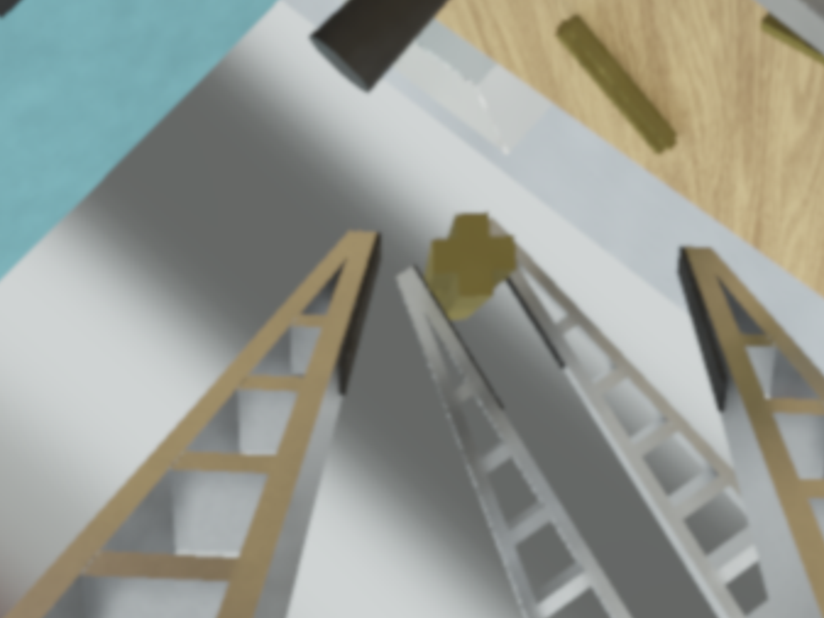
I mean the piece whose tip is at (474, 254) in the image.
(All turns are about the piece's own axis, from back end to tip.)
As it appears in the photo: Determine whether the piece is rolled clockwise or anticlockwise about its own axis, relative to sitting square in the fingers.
clockwise

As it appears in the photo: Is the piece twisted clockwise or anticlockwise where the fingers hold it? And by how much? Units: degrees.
clockwise, 29°
